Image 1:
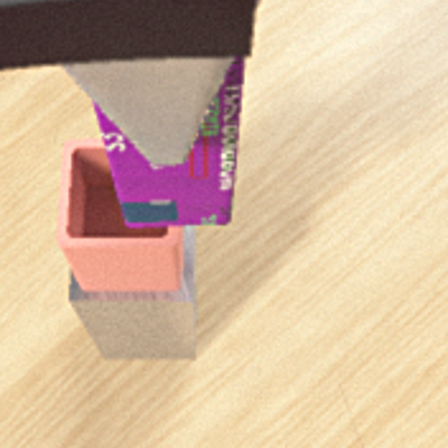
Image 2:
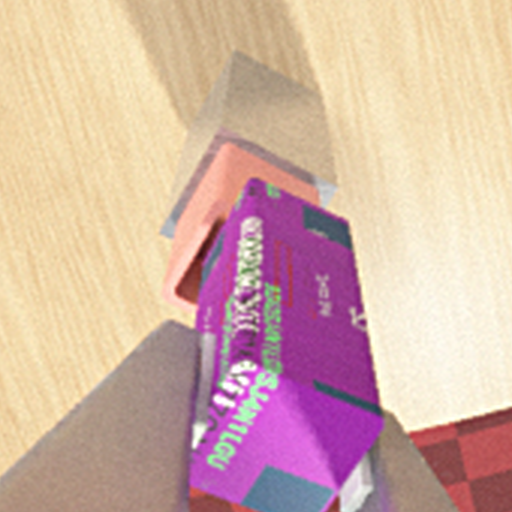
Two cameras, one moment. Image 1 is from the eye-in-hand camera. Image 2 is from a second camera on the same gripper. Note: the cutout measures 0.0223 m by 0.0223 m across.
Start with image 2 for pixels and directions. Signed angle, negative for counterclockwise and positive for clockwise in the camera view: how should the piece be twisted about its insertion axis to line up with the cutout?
2°

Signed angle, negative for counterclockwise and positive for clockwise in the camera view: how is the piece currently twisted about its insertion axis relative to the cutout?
-2°

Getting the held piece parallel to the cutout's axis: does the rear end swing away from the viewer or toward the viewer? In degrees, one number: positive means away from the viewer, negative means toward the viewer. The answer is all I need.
0

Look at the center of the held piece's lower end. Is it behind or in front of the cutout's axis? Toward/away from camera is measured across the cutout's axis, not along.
In front

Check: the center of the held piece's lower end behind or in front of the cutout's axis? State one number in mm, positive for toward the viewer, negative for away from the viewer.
11.4

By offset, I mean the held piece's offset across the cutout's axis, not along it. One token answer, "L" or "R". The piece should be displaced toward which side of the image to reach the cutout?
L

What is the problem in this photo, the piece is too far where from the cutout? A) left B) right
B
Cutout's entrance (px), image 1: [119, 190]
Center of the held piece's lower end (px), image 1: [177, 177]
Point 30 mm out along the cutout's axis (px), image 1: [103, 130]
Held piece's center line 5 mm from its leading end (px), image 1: [176, 168]
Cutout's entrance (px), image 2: [243, 276]
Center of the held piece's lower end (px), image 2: [276, 245]
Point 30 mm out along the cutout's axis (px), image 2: [238, 350]
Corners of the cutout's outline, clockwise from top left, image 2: [221, 209], [316, 258], [264, 339], [171, 293]
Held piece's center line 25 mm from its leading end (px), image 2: [276, 306]
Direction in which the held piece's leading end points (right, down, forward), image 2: [0.00, -0.24, 0.97]
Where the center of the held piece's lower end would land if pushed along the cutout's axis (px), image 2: [276, 227]
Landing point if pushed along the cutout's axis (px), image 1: [178, 193]

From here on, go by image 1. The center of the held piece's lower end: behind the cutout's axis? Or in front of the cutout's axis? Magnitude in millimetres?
3.0 mm in front
